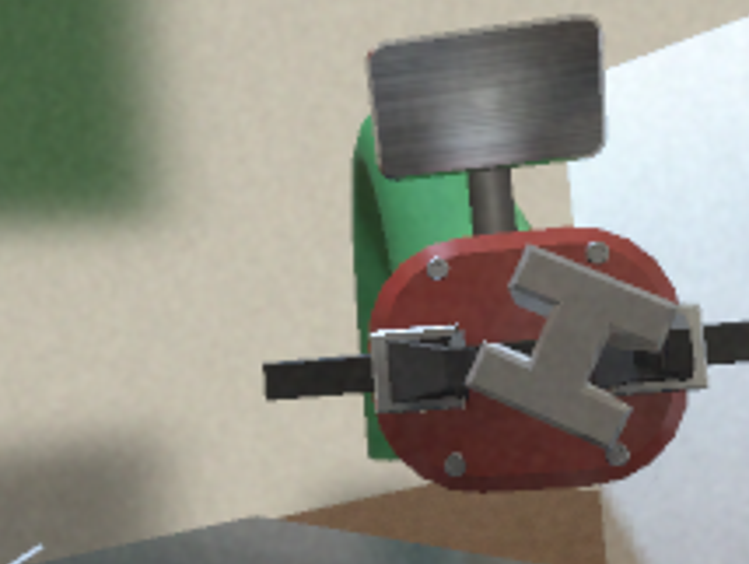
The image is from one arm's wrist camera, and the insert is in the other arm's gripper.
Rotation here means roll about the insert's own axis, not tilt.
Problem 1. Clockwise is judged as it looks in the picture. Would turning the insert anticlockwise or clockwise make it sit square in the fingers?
anticlockwise
